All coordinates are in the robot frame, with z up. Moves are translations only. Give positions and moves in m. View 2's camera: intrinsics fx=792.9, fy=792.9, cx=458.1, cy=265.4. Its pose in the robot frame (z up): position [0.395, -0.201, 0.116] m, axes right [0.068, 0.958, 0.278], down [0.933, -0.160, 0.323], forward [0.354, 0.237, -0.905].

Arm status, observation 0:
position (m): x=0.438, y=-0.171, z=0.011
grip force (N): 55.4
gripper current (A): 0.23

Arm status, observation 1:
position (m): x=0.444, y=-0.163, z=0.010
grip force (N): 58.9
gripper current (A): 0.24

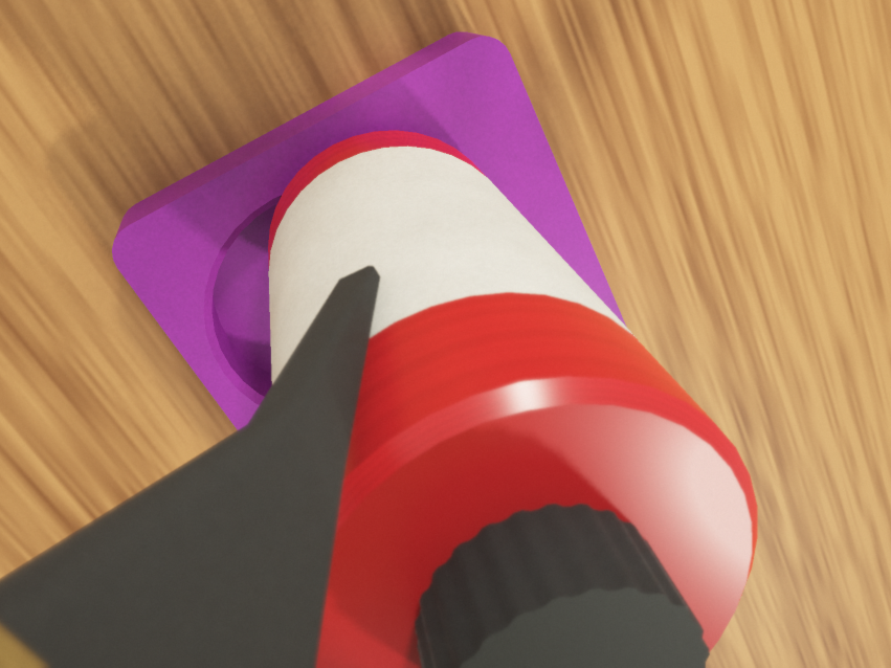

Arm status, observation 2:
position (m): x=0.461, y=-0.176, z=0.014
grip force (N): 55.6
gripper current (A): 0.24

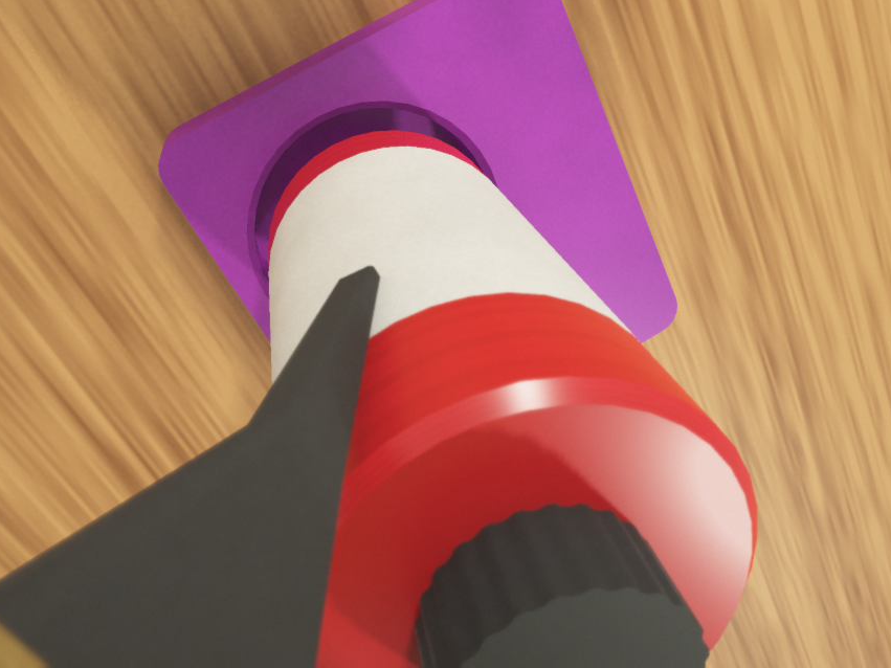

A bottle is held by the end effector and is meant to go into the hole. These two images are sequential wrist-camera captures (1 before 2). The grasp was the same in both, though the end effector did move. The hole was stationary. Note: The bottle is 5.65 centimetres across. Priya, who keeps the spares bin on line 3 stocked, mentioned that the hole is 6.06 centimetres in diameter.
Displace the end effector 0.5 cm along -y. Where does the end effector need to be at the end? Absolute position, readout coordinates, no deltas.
x=0.461, y=-0.181, z=0.014
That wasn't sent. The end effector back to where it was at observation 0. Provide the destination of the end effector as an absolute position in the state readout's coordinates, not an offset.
x=0.438, y=-0.171, z=0.011
